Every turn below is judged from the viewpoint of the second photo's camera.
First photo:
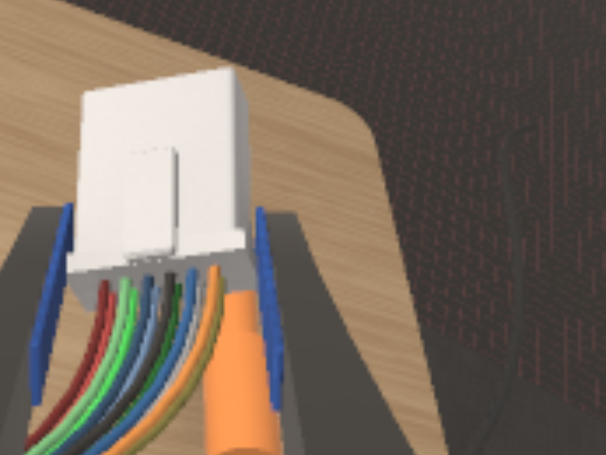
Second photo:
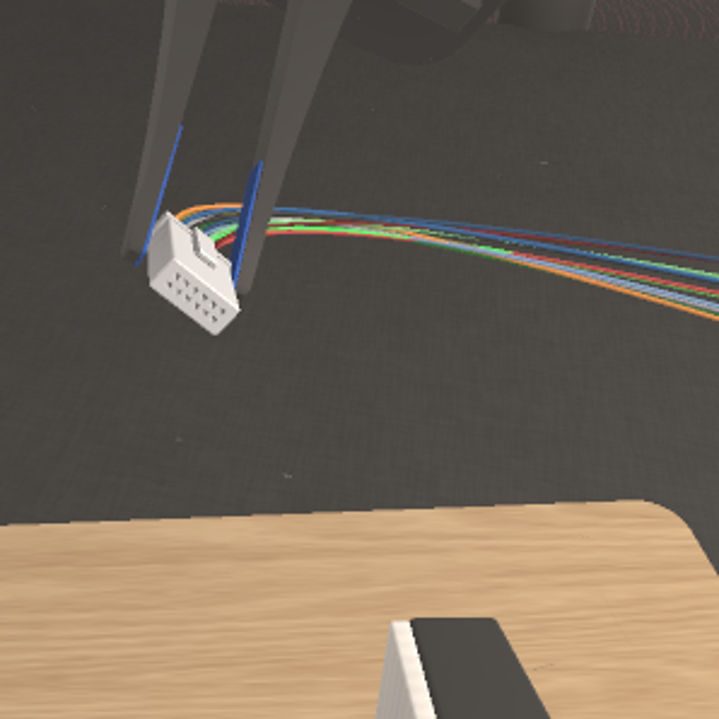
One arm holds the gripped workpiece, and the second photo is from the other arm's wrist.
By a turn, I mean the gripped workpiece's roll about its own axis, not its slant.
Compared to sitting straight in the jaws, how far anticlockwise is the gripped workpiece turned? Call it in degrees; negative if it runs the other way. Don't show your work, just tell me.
-17
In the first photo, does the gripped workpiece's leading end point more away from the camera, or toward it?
away
